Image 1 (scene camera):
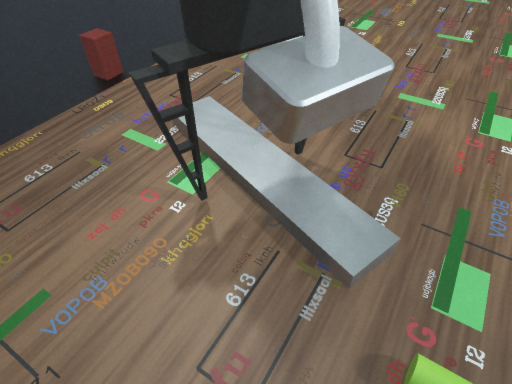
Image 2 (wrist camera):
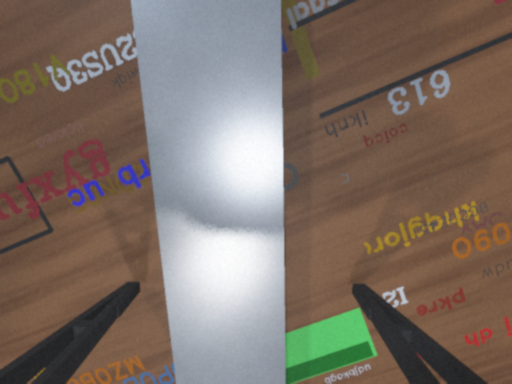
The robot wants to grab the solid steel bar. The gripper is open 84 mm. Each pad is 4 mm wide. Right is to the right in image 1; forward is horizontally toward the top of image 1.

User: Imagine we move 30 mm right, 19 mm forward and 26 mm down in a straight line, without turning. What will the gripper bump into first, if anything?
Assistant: The table
